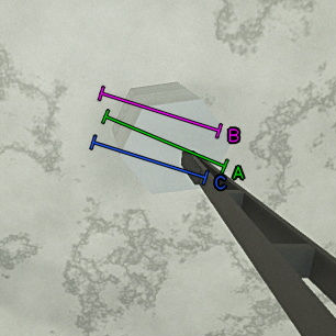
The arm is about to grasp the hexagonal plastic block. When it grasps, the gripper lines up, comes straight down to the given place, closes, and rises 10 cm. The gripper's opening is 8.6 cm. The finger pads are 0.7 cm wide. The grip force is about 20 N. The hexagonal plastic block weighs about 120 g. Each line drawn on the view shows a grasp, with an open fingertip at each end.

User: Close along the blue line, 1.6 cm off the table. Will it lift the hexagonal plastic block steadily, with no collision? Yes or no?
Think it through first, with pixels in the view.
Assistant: Open fingertips: (93, 142) and (205, 177)
Way in: clear.
The fingers overlap it by 2.8 cm from their tips.
They meet a corner or a slope.
That's too steep for friction to hold.
Answer: No
